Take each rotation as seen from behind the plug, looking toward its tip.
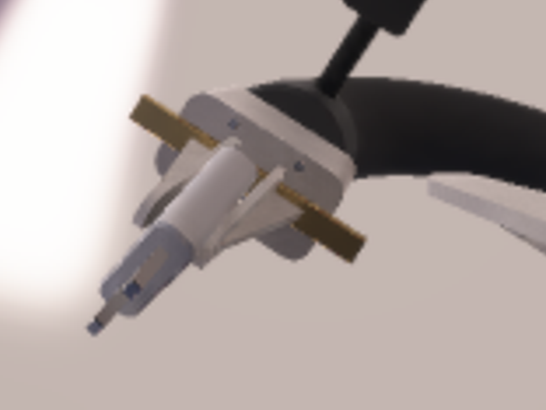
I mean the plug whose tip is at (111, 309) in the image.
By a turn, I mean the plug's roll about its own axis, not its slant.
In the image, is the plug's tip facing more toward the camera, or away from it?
Toward
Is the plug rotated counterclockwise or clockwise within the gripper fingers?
Counterclockwise
